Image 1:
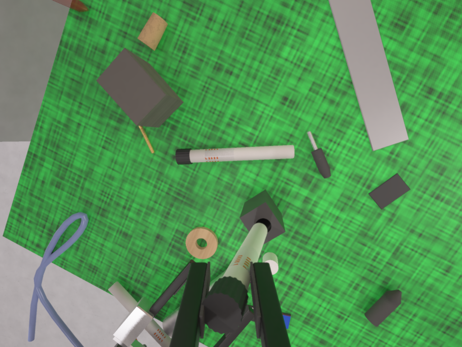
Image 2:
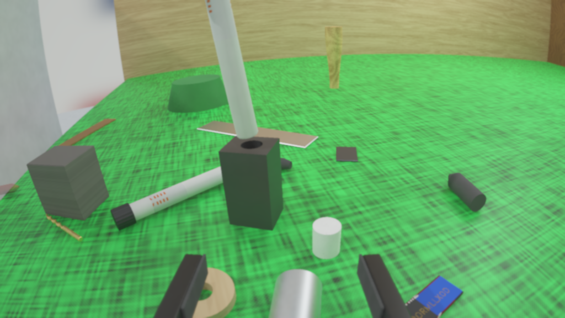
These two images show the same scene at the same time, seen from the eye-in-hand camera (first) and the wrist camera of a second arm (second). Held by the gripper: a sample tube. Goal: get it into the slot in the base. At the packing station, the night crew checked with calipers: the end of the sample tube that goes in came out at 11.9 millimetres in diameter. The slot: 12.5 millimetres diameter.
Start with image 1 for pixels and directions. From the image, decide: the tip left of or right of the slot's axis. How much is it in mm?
left, 3 mm
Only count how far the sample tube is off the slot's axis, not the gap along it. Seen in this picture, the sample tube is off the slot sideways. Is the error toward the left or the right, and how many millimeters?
Toward the left, 3 mm
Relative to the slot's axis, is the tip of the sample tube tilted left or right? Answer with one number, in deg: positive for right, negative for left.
6
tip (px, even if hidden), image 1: (259, 230)
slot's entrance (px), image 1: (263, 226)
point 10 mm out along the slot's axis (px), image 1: (263, 230)
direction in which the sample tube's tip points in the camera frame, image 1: [0.24, -0.08, 0.97]
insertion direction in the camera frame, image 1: [0.13, -0.16, 0.98]
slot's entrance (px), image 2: (251, 144)
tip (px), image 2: (247, 134)
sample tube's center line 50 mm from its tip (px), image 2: (226, 43)
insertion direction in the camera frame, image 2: [0.05, 0.90, 0.43]
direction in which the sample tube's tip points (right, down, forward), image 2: [0.18, 0.89, 0.43]
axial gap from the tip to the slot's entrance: 7 mm
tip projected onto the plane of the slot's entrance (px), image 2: (248, 146)
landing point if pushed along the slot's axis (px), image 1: (259, 227)
